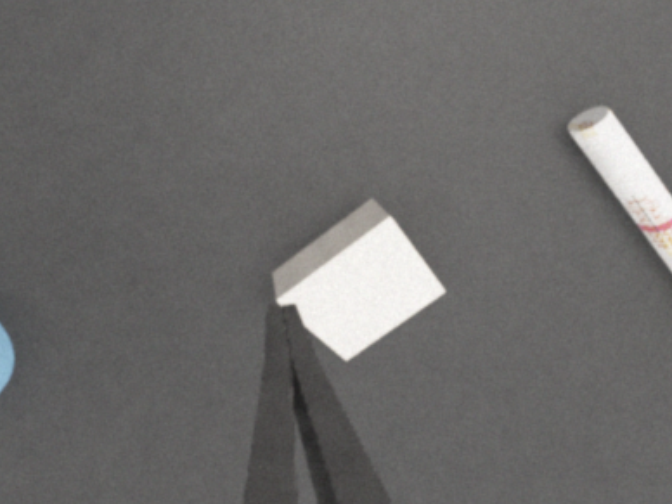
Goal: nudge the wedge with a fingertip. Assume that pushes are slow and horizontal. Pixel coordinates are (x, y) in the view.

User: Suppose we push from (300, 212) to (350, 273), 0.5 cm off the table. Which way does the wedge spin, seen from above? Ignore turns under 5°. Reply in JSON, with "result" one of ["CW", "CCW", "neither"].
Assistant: {"result": "neither"}
